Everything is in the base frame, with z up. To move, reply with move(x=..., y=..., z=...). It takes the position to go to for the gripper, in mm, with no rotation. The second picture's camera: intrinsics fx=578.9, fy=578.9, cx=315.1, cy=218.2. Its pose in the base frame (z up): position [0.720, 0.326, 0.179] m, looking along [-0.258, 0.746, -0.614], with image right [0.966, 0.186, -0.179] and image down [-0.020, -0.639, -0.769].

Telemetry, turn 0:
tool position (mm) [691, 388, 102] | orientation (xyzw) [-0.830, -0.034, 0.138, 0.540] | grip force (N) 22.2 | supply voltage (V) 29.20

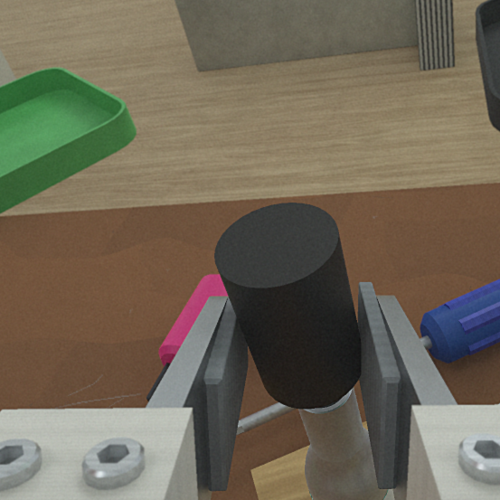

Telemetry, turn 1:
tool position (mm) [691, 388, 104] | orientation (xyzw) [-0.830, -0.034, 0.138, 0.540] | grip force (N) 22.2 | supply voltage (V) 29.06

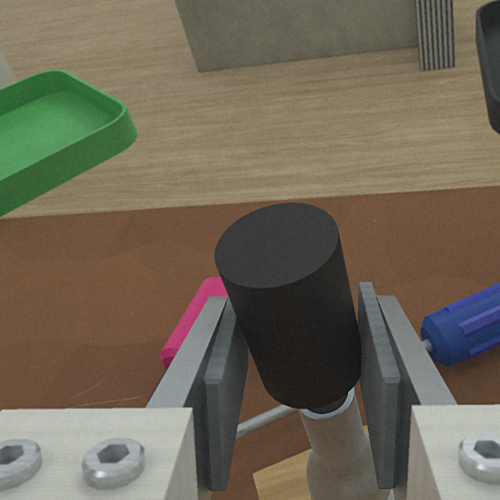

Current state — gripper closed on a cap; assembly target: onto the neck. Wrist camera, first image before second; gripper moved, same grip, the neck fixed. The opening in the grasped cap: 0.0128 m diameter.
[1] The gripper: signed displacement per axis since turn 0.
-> [0, 0, 2]

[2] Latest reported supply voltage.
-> 29.06 V
